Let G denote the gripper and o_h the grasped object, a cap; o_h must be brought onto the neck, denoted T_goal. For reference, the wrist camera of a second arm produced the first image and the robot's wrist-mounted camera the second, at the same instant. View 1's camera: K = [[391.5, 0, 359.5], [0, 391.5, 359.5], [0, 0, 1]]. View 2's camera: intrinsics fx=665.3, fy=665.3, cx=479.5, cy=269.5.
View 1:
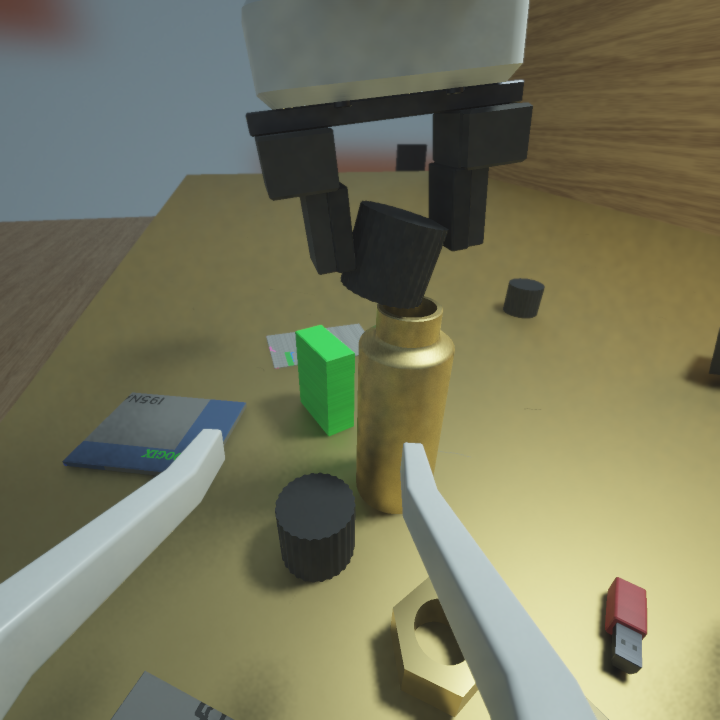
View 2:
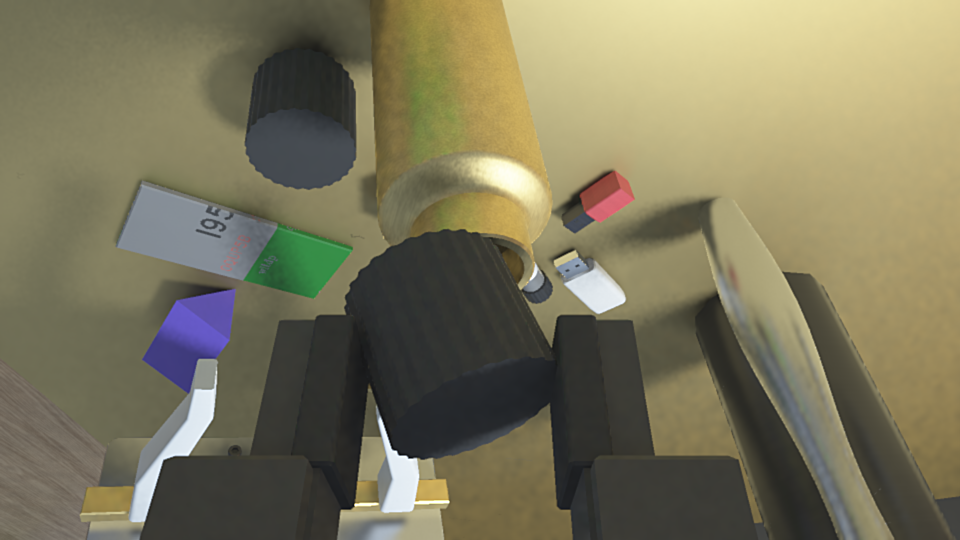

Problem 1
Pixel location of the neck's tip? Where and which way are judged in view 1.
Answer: (409, 305)
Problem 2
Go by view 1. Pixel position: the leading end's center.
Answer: (380, 290)
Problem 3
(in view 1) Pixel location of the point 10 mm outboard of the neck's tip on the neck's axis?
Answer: (412, 281)
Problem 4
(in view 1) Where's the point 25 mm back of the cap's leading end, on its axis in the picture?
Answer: (401, 226)
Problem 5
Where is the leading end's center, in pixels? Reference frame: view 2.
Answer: (425, 286)
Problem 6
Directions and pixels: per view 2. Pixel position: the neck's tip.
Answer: (474, 275)
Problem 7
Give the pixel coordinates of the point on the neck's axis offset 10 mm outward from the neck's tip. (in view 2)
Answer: (480, 313)
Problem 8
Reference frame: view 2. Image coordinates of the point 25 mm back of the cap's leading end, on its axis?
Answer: (470, 391)
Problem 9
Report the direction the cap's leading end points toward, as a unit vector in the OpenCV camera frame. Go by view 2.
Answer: [-0.37, -0.75, 0.55]
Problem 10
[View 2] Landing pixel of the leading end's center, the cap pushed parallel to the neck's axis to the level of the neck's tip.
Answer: (423, 265)
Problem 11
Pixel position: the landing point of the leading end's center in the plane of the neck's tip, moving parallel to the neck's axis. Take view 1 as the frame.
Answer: (380, 303)
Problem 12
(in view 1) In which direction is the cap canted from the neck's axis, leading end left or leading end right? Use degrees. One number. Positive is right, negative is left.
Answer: -14
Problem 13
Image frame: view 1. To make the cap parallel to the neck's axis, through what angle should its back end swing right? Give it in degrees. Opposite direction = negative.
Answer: -14
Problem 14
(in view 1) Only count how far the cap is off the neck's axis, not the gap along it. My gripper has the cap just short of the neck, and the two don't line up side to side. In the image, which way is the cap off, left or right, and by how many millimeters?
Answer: Left, 11.8 mm
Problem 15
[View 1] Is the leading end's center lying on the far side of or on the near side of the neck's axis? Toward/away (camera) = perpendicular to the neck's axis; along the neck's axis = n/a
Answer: far side
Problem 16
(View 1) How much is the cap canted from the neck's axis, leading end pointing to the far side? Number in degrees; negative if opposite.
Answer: -5
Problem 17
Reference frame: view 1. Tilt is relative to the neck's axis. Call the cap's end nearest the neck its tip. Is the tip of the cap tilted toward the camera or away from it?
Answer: toward
